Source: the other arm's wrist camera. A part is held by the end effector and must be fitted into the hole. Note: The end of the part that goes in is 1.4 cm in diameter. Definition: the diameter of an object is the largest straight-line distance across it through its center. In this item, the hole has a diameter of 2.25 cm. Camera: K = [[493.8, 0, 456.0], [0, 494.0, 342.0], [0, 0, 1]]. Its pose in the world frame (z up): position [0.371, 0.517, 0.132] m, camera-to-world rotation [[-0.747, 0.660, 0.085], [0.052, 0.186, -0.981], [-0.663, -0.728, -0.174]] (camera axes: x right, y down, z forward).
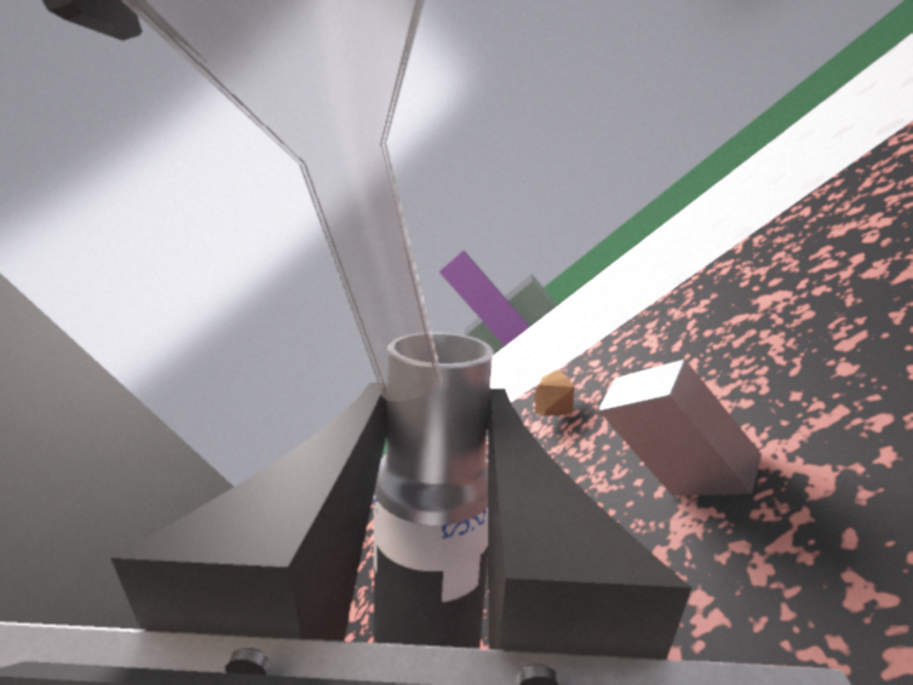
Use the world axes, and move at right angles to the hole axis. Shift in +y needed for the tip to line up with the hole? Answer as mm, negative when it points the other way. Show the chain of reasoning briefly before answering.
Move right ≈ 5.6 mm, along [-0.71, 0.01, -0.70]
Move away from the camera ≈ 29.9 mm, along [-0.09, -0.99, 0.09]
y: 5.6 × 0.01 + 29.9 × -0.99 = -29.5 mm
Answer: -29.5
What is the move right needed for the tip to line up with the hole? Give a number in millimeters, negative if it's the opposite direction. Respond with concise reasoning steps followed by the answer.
Tip at (412,386), hole at (440,347)
Gap along the axis ≈ 2.3 mm
Pushed straight in, it lands at (411,398)
Its miss has a component of 26.5 px left
Scale that way ≈ 4.72 px/mm
Offset = 26.5 / 4.72 = 5.6 mm
Answer: 5.6
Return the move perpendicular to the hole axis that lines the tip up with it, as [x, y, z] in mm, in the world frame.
[-6.8, -29.6, -1.4]
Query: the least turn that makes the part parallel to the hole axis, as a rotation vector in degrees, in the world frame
[-1, -17, 2]
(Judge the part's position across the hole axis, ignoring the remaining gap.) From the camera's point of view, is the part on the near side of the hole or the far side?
The near side.
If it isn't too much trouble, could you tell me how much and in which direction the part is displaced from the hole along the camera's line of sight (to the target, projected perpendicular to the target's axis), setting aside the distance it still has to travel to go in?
29.9 mm toward the camera
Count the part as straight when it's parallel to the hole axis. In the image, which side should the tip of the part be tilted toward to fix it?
Left
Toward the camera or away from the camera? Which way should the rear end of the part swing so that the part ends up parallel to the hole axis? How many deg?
0°
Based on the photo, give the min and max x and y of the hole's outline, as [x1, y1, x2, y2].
[394, 333, 487, 363]
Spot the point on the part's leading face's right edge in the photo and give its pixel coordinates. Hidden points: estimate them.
(442,379)
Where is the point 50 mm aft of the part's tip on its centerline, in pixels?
(323,89)
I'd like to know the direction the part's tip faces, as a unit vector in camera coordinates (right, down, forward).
[0.24, 0.92, 0.31]
